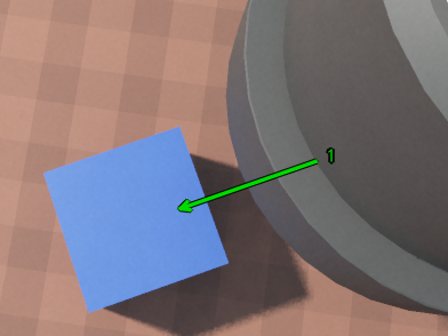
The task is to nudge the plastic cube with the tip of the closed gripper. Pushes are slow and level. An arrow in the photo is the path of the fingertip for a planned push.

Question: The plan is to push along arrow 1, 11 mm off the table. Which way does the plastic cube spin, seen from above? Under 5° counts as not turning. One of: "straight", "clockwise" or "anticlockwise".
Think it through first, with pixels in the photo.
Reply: The push goes from (316, 161) to (180, 208).
In the photo, it goes mostly left.
The center of mass is at (136, 222).
The push's line passes through the center of mass.
Pushing left, through the center of mass, slides it with almost no turn.
Answer: straight
